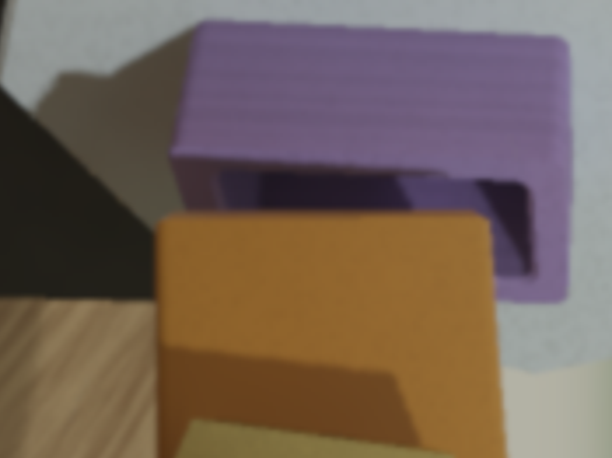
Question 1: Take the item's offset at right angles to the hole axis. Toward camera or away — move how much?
5.6 mm away from the camera.
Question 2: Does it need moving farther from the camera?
Yes.
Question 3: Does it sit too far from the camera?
No.
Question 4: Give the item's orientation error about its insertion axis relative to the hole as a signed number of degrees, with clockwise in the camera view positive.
6.8°
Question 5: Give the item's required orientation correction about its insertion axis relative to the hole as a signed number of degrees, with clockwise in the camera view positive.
-6.8°
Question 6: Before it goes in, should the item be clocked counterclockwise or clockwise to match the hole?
counterclockwise
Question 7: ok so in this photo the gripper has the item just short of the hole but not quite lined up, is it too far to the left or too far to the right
too far to the left
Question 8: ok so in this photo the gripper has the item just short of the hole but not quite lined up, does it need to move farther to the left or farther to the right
farther to the right
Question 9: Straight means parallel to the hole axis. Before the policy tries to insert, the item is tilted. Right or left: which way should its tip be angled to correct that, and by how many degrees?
Right, 8.6 degrees
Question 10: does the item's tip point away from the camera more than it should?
no
